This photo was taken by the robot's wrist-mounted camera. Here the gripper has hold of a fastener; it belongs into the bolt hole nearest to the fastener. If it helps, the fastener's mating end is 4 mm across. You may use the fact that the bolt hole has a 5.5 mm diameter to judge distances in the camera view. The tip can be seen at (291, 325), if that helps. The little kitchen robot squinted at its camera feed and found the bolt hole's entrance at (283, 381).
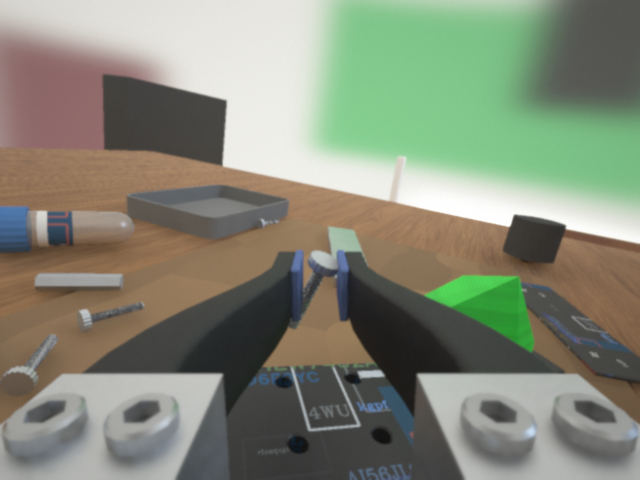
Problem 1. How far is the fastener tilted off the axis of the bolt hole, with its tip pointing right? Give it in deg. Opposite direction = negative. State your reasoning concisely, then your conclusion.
Tip at (291, 325)
20 mm back along its center line: (317, 276)
If it were straight, that would be at (299, 268)
The difference has a component of 17.9 px right
At about 3.27 px/mm, that's 17.9 / 3.27 = 5.5 mm
Its rear end leans asin(5.5 / 20) = 16° that way, so its tip points left
Answer: -16

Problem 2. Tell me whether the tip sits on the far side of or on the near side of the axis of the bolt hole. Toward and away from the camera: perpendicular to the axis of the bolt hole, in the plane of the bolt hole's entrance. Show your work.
Tip at (291, 325), bolt hole at (283, 381)
Gap along the axis ≈ 15.9 mm
Pushed straight in, it lands at (286, 366)
Its miss has a component of 14.5 px to the far side
Scale that way ≈ 1.99 px/mm
Offset = 14.5 / 1.99 = 7.3 mm
Answer: far side

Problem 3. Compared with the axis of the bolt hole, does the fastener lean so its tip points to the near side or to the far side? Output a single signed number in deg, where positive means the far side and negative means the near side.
+8
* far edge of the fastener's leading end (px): (292, 321)
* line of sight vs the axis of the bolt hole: 52°
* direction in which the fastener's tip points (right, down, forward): [-0.41, 0.83, 0.38]
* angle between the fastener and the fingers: 79°
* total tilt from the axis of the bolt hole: 18°
